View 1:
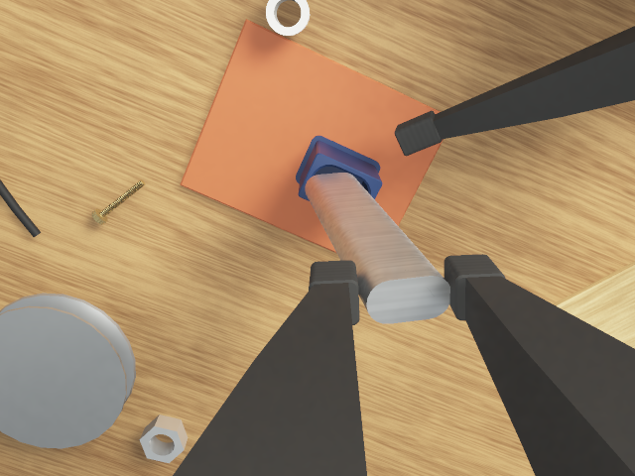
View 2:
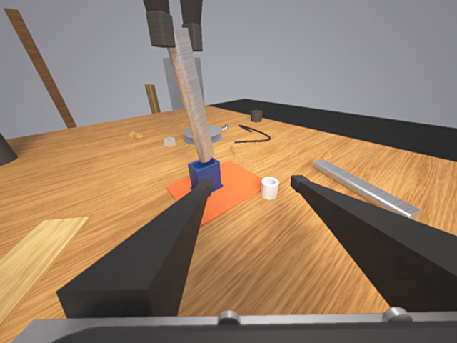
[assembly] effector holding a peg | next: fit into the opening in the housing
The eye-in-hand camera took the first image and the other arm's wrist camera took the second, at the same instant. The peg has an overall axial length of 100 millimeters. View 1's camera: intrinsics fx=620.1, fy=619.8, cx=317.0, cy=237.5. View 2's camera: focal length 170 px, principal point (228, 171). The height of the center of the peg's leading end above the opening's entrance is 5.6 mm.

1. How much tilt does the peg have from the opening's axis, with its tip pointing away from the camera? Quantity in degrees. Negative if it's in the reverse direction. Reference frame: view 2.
6

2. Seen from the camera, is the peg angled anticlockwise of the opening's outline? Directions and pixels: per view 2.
Yes

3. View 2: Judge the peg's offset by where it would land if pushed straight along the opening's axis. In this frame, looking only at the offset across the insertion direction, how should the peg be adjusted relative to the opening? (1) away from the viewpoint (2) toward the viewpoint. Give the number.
2

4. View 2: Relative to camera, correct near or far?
Near
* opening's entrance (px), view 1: (340, 189)
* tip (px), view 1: (331, 187)
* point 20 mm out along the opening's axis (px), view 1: (342, 202)
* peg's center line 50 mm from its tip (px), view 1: (360, 229)
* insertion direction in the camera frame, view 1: [0.00, -0.31, 0.95]
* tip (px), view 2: (206, 156)
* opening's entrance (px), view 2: (203, 162)
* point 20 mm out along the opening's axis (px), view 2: (201, 144)
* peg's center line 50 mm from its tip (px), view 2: (194, 107)
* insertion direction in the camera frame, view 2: [0.03, 0.85, 0.52]
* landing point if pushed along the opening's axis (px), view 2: (207, 161)
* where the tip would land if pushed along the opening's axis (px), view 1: (331, 184)

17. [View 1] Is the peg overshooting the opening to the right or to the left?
left
